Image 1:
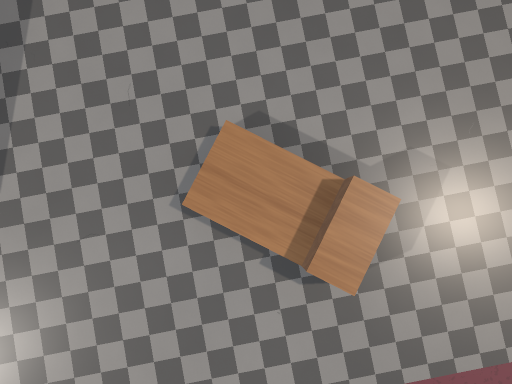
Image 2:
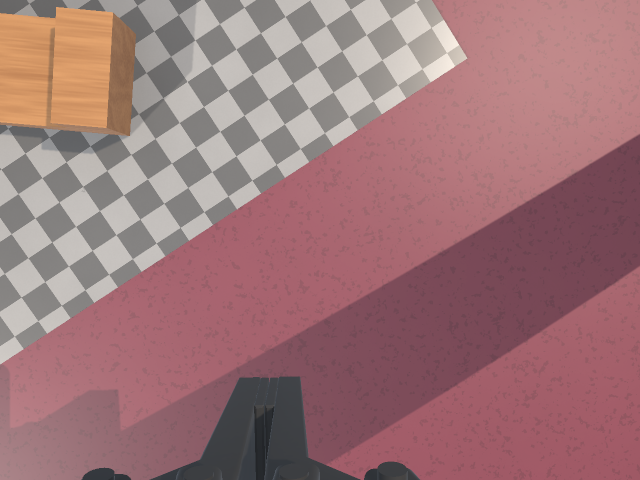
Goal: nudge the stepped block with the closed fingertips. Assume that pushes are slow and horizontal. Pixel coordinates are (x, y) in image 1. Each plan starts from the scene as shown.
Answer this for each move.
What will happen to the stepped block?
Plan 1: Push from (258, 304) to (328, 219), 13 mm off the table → It slides, and turns counterclockwise by about 35° (seen from above).
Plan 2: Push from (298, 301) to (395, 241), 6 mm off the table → It slides, and turns counterclockwise by about 40° (seen from above).
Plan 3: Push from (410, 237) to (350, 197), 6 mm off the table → It slides, and turns counterclockwise by about 15° (seen from above).
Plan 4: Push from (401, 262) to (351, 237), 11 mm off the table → It slides along with almost no turn.
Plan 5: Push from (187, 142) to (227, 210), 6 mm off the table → It slides, and turns counterclockwise by about 15° (seen from above).
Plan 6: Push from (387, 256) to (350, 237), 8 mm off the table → It slides along with almost no turn.
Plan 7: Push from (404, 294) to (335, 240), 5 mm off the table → It slides along with almost no turn.
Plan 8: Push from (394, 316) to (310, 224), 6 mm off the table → It slides along with almost no turn.
